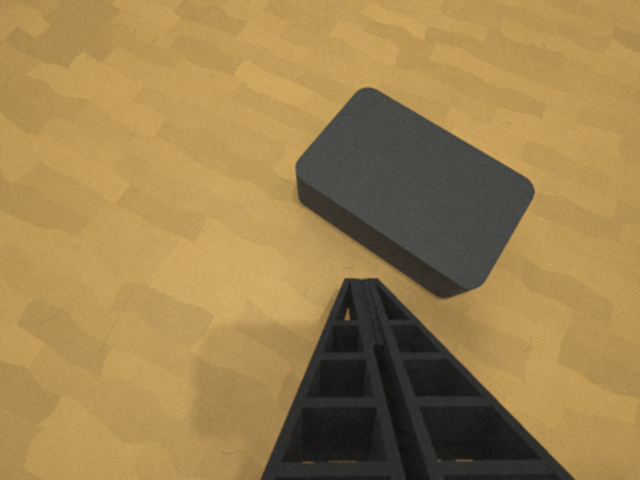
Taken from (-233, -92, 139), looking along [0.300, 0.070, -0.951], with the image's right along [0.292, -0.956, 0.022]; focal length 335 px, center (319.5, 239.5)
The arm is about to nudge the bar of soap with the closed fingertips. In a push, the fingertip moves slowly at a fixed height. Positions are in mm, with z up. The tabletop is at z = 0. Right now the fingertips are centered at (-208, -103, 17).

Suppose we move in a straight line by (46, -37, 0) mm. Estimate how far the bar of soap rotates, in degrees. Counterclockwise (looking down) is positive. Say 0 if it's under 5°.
41
